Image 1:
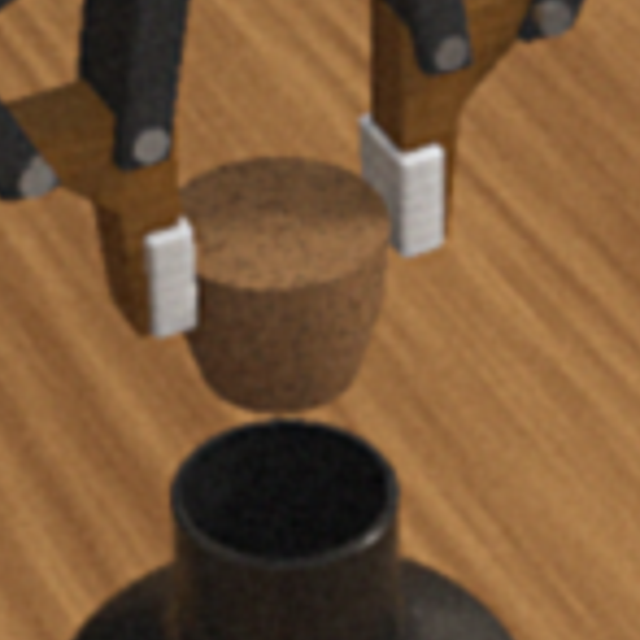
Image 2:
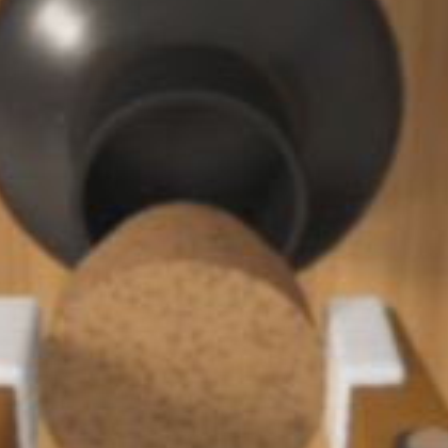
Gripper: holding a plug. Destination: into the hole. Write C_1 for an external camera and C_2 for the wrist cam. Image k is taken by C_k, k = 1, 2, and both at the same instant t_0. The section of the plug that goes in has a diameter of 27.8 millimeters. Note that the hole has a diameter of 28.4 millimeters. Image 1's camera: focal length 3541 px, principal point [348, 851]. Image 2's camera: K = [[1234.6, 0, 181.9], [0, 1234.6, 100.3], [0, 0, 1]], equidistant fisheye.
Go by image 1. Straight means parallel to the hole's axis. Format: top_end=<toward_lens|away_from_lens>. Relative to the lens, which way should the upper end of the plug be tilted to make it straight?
top_end=toward_lens

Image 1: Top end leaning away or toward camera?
away

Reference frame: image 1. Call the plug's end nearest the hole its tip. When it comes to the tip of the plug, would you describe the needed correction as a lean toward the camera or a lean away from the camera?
Away

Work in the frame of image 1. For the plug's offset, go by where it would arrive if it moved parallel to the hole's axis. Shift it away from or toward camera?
Toward
